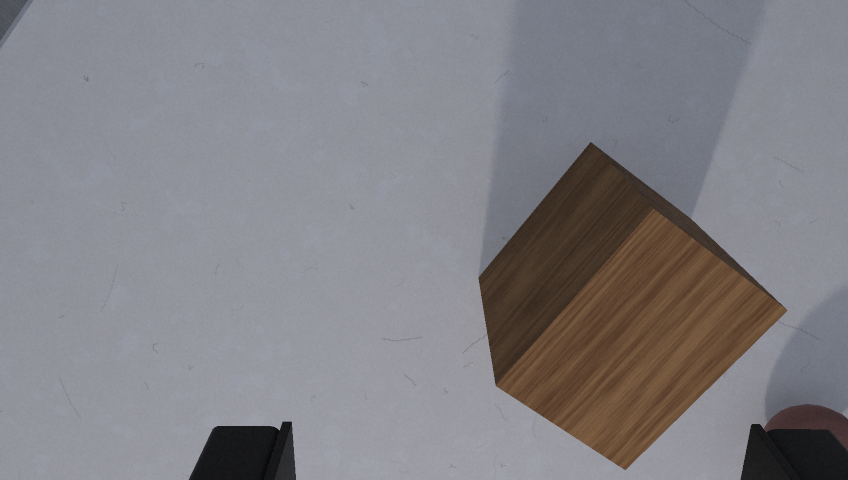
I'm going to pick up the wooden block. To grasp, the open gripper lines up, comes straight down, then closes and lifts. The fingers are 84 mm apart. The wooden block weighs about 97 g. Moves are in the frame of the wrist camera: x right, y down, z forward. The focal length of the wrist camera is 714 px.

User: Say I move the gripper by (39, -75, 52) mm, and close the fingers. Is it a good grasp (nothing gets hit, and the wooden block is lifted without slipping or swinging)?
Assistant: No

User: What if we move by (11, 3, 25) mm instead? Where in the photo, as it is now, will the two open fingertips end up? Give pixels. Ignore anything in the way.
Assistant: (366, 448) and (740, 450)

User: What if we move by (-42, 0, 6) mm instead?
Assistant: (91, 463) and (515, 465)

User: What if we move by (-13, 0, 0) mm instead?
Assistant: (225, 473) and (668, 476)

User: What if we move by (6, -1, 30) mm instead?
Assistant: (346, 425) and (709, 427)

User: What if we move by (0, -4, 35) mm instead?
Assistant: (322, 406) and (675, 408)
